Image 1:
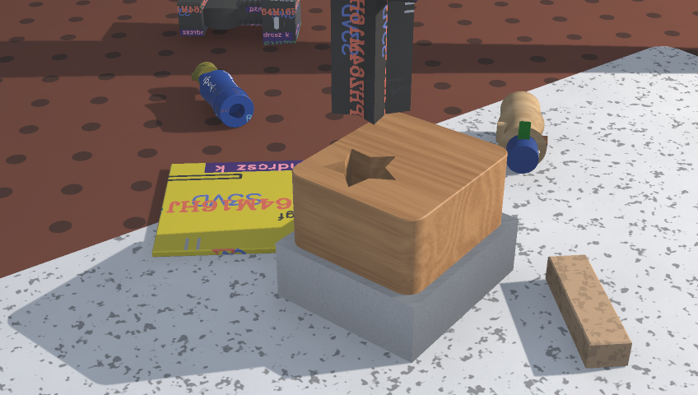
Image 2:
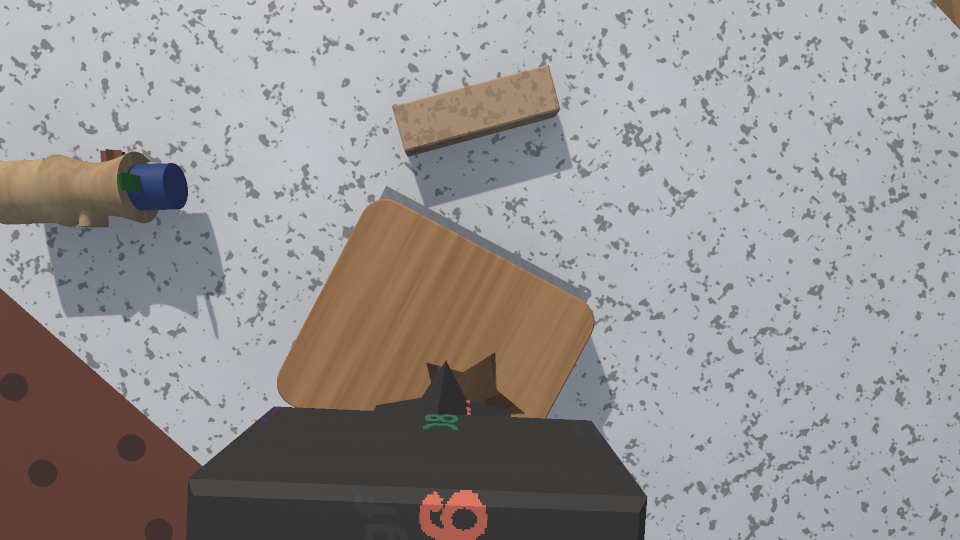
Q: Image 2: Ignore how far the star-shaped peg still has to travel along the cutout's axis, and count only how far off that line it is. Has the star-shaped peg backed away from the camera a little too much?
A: No

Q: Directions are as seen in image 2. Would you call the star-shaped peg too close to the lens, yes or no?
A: Yes

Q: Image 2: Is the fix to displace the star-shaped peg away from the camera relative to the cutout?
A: Yes

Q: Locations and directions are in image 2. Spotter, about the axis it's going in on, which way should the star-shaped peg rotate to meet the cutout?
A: Clockwise

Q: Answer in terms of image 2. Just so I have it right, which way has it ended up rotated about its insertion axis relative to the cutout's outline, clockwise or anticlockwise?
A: Anticlockwise

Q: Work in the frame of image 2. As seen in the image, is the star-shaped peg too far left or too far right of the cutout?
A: Too far left
